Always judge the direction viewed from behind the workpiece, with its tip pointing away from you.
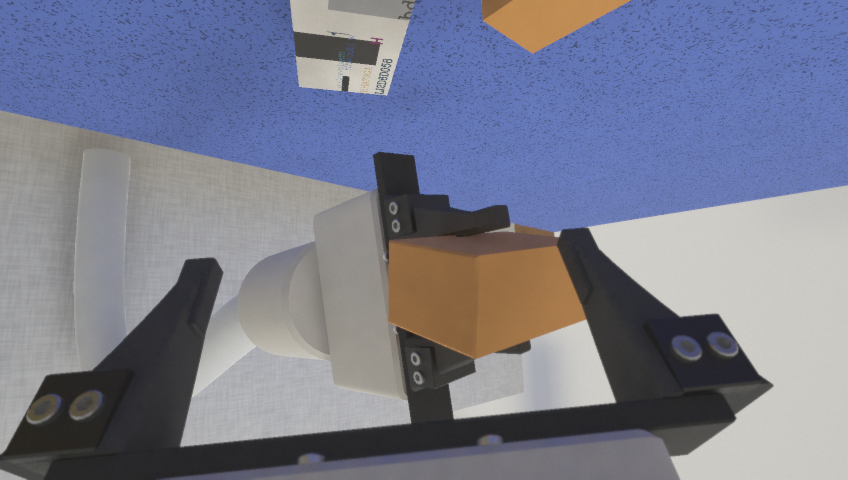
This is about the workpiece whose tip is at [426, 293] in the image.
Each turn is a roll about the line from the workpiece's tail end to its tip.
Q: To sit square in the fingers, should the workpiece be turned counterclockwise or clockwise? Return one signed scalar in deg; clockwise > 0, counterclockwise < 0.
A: 15
